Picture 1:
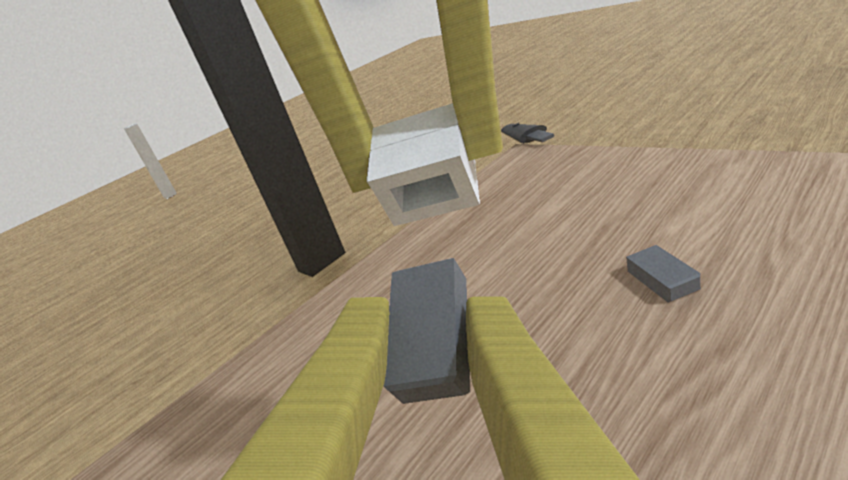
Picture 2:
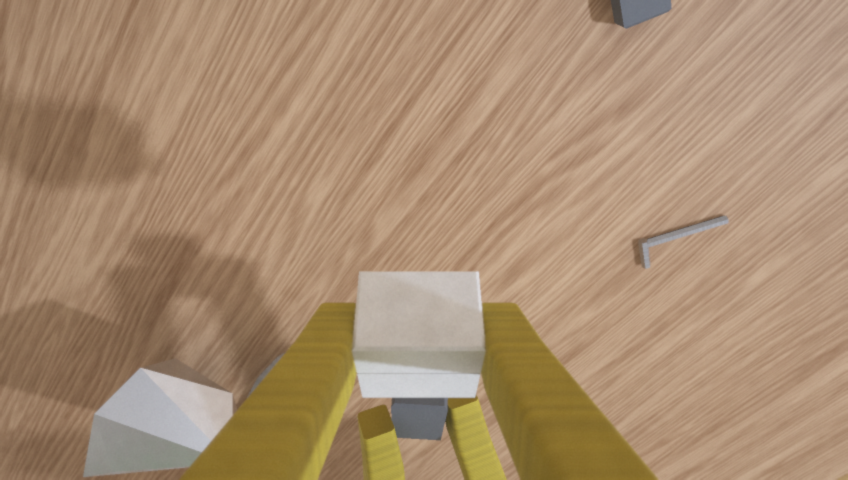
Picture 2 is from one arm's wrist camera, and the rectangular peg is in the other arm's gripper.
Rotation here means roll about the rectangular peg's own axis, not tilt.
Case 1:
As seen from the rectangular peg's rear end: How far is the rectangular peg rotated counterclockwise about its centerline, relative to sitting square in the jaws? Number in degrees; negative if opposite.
22

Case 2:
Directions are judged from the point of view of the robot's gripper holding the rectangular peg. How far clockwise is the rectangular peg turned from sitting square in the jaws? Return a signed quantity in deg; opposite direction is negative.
-22
